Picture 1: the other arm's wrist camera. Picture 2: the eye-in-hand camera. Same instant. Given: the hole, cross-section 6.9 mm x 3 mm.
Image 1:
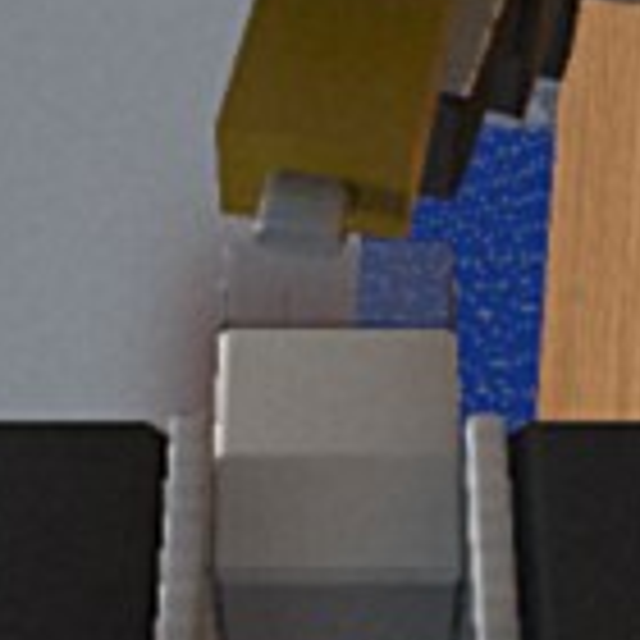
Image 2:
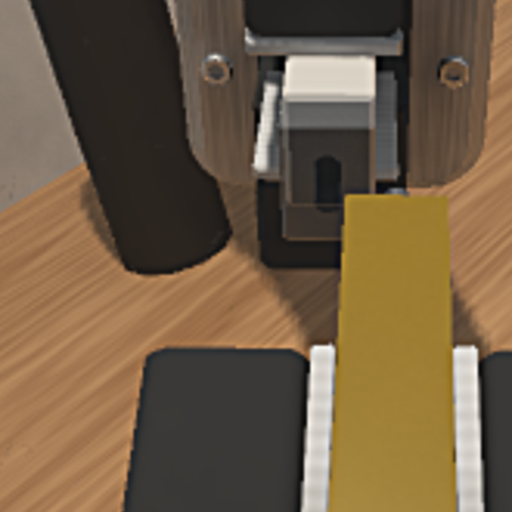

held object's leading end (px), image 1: [297, 244]
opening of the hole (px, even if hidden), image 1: [338, 290]
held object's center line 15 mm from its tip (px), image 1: [337, 91]
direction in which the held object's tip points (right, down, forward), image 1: [-0.19, 0.83, -0.53]
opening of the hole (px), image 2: [327, 185]
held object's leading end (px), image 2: [396, 212]
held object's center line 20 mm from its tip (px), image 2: [394, 367]
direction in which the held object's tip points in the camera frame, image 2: [0.02, -0.78, 0.62]
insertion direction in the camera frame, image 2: [0.00, -0.65, 0.76]
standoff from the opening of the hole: 10.0 mm
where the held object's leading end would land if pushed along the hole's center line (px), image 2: [394, 161]
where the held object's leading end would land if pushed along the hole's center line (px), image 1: [295, 357]

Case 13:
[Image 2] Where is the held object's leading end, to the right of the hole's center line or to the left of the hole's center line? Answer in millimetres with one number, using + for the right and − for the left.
+7.0

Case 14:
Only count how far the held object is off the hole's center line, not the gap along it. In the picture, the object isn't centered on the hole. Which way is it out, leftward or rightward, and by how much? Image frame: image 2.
Rightward, 7.0 mm

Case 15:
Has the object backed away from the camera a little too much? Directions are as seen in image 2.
No

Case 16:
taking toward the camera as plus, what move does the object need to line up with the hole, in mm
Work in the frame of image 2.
-2.9 mm

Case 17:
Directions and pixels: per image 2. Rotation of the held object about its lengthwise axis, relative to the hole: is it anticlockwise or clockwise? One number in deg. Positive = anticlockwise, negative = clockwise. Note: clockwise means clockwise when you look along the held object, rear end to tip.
+1

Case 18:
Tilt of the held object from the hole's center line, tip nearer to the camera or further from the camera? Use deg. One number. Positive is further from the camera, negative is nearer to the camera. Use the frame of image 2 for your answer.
-11

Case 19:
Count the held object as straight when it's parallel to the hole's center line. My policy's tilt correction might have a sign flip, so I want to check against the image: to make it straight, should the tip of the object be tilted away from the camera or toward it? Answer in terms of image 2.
The tip should be tilted away from the camera.

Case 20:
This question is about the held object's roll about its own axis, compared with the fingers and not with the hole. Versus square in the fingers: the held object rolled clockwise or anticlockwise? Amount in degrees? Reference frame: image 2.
0 degrees
